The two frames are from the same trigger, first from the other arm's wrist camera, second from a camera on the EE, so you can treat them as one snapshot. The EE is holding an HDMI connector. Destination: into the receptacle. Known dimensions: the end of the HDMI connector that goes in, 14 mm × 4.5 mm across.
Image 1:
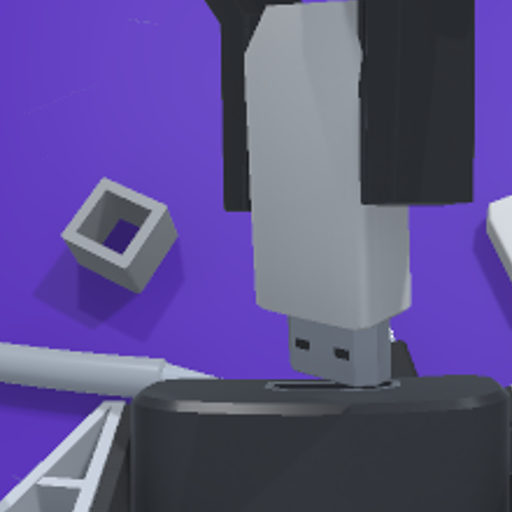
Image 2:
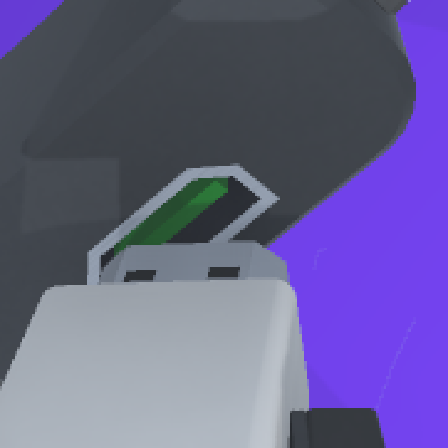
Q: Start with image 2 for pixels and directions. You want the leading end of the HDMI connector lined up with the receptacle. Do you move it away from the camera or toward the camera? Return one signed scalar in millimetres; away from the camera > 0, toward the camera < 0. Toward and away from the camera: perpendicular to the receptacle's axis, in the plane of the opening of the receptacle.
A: -2

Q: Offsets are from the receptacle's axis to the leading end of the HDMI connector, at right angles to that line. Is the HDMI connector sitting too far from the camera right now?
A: Yes

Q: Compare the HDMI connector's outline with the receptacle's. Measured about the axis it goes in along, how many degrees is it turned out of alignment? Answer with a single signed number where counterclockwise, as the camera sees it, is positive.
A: -37 degrees

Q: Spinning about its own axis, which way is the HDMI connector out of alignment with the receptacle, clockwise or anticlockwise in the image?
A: It's out clockwise.

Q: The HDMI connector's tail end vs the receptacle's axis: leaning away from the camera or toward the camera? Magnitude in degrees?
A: Toward, 11 degrees

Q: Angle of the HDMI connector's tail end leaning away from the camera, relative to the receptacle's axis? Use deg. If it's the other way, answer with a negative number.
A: -11

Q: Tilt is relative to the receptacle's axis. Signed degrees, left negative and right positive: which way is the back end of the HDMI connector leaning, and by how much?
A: -10°

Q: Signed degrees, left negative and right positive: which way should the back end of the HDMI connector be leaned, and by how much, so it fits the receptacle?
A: +10°
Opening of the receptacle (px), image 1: (332, 386)
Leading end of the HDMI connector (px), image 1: (334, 373)
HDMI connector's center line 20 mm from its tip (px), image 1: (328, 225)
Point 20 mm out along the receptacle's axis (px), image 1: (330, 229)
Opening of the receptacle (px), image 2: (170, 236)
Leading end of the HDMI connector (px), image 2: (194, 269)
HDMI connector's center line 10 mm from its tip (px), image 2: (172, 353)
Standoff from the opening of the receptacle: 1 mm
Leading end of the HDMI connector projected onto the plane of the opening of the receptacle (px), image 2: (194, 256)
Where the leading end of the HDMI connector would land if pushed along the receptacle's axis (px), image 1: (334, 383)
